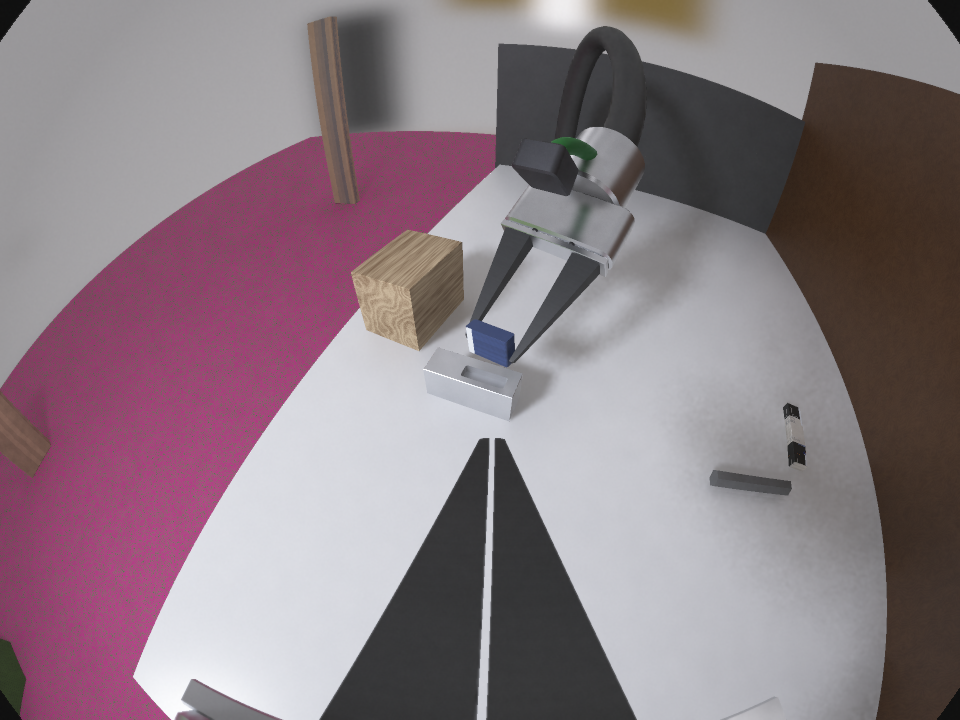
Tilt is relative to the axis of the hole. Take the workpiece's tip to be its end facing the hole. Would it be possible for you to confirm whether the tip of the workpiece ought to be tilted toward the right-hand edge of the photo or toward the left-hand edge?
It ought to be tilted toward the left-hand edge.
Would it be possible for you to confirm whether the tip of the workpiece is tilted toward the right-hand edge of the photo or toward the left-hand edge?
It is tilted toward the right-hand edge.
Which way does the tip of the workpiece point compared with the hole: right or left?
Right
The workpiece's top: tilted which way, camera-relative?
Away from the camera.
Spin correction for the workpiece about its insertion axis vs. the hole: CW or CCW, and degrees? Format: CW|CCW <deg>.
CCW 16
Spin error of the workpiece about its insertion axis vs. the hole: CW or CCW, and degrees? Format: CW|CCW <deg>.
CW 16
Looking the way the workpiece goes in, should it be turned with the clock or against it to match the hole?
Against it
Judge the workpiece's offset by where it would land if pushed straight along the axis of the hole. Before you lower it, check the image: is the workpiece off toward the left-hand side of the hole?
No
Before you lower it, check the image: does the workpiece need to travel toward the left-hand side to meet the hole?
Yes
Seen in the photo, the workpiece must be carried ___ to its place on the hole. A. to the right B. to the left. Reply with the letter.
B
